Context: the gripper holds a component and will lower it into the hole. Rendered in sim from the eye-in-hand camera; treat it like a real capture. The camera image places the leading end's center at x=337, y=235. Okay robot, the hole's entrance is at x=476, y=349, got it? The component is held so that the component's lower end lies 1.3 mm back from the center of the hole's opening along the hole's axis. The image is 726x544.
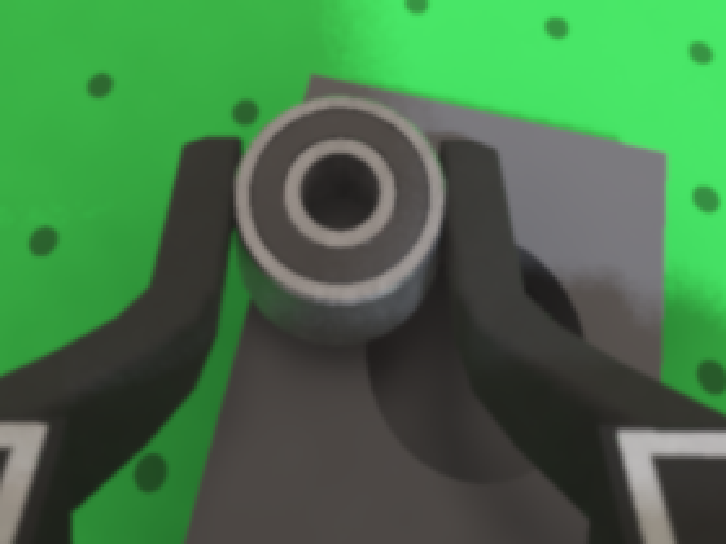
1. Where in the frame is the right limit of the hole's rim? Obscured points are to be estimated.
x=587, y=374
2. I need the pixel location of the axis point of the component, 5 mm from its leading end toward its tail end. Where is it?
x=339, y=206
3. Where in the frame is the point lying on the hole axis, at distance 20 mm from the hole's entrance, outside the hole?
x=503, y=267
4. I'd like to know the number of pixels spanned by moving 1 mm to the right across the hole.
12.2
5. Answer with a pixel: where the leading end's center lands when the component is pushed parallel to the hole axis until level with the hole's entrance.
x=337, y=240
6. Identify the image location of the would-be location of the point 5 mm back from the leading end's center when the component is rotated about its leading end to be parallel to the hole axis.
x=338, y=214
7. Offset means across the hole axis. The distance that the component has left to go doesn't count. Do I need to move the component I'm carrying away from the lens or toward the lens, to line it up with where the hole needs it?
I need to move it toward the lens.
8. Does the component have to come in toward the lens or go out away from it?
in
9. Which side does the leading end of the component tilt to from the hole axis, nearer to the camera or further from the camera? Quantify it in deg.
nearer, 7°
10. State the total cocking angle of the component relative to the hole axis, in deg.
7°
